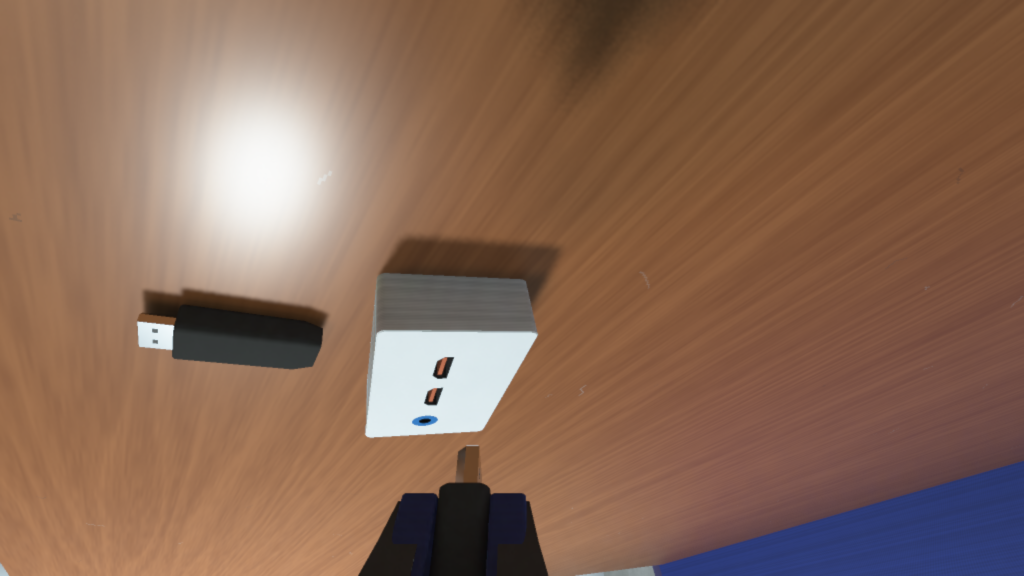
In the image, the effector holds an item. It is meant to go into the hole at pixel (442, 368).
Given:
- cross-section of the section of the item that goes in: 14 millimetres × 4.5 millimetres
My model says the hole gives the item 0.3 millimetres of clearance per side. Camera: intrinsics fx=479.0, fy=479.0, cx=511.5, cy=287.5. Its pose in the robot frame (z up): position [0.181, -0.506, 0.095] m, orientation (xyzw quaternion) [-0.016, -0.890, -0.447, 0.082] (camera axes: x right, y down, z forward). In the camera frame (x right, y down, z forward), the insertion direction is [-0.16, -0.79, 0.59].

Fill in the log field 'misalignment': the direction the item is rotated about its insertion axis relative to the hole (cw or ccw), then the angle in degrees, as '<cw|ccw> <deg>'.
ccw 15
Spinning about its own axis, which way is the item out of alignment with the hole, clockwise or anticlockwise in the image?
It's out anticlockwise.
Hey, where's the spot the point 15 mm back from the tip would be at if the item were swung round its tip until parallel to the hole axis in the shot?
(478, 540)
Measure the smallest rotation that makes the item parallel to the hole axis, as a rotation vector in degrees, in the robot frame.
[-12, -10, 0]
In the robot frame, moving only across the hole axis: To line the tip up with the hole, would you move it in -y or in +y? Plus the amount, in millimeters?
37 mm +y
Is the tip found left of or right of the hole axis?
Right
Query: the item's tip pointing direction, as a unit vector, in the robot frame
[-0.17, 0.21, -0.96]
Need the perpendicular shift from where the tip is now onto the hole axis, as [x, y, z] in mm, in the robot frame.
[5.3, 37.5, 0.0]
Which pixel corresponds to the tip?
(470, 462)
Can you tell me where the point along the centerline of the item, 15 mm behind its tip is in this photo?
(465, 536)
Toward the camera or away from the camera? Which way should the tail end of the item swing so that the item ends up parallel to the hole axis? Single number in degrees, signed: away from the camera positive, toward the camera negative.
12
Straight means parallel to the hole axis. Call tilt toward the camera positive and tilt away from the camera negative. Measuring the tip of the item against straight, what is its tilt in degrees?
-12°
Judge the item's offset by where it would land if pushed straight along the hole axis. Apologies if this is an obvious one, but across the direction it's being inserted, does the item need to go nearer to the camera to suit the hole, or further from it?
further
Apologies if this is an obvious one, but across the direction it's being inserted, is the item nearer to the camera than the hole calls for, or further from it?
nearer
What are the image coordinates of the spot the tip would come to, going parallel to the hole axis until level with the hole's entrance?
(452, 300)
